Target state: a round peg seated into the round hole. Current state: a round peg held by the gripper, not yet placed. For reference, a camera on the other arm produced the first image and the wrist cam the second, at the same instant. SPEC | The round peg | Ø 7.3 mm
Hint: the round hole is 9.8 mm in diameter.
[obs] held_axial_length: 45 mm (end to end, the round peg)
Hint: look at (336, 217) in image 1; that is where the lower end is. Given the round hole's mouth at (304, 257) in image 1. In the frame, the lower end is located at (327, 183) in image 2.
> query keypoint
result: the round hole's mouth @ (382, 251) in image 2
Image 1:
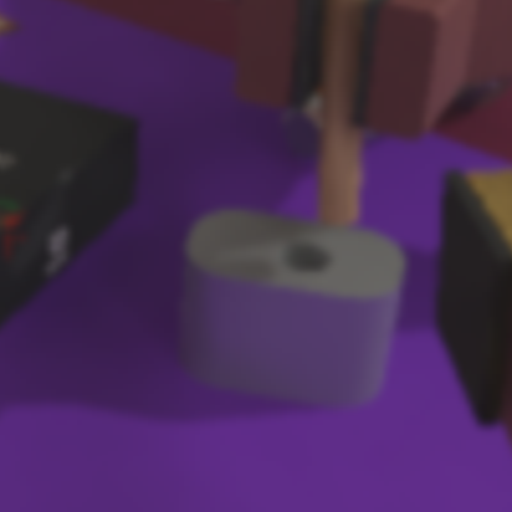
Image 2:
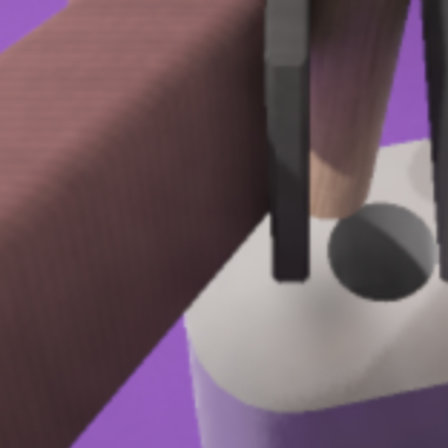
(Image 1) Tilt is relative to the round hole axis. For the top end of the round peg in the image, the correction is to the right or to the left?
right
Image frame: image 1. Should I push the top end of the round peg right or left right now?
Right
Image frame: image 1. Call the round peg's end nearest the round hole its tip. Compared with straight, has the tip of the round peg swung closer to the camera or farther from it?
closer
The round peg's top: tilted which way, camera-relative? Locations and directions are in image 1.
Away from the camera.
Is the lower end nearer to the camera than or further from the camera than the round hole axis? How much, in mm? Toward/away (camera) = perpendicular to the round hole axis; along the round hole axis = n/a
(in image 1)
Nearer, 1.7 mm
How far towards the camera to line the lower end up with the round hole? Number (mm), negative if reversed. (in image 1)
-1.7
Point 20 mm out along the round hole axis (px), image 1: (317, 160)
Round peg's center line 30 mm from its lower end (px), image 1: (344, 56)
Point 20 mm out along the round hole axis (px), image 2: (390, 122)
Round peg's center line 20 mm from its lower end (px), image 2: (351, 45)
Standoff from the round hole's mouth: 10.1 mm
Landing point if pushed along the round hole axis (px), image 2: (326, 245)
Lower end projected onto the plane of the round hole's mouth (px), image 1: (329, 265)
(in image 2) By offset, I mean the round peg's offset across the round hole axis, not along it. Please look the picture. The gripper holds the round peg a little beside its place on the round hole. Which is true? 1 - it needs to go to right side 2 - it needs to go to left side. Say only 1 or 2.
1
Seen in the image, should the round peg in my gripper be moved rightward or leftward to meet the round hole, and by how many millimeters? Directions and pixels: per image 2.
Rightward, 5.0 mm
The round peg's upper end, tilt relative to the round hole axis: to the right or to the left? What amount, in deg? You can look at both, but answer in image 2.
Right, 5°
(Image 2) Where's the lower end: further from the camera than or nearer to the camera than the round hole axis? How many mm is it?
Further, 0.3 mm
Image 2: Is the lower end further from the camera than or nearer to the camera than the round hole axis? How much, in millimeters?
Further, 0.3 mm
